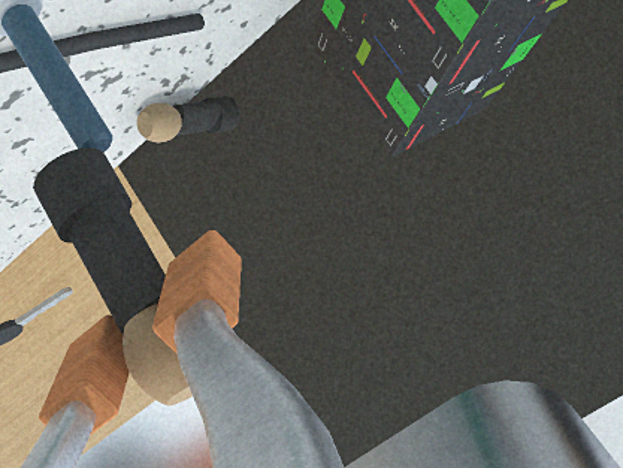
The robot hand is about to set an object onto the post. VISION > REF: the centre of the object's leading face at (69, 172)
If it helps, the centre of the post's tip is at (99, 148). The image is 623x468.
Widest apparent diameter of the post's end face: 28 px
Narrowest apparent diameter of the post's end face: 13 px
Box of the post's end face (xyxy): [86, 138, 111, 157]
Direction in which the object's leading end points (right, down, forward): [-0.49, -0.84, 0.23]
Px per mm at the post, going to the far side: 2.7
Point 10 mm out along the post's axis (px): (126, 192)
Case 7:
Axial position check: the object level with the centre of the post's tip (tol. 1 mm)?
Yes
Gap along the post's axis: 0.5 mm
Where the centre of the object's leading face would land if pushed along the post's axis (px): (68, 170)
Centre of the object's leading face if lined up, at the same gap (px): (100, 150)
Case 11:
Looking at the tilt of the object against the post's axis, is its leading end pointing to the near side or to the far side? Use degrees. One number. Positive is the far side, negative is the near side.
+1
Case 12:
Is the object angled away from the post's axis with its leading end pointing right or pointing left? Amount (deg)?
2 degrees right
